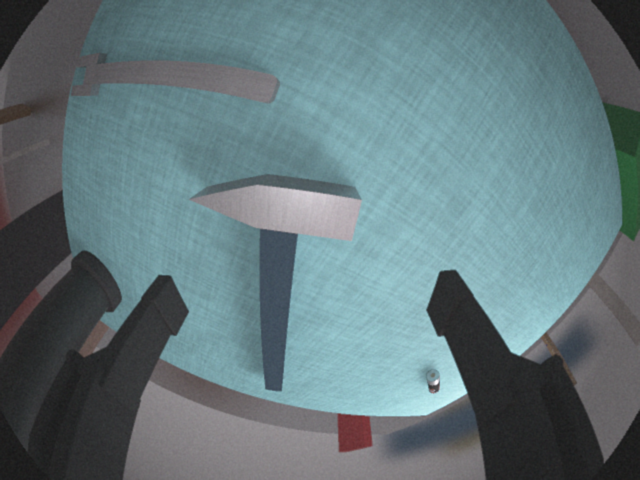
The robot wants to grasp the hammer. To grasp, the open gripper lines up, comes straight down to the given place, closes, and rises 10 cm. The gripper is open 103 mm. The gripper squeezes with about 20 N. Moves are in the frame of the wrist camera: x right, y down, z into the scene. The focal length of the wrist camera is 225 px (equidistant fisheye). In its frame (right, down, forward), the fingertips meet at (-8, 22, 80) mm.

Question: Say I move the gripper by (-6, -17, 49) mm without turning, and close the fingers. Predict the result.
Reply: The fingers miss it, and close on air.

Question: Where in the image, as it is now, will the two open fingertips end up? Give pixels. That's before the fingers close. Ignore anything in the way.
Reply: (216, 249) and (384, 244)

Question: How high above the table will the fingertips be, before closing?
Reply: 29 mm
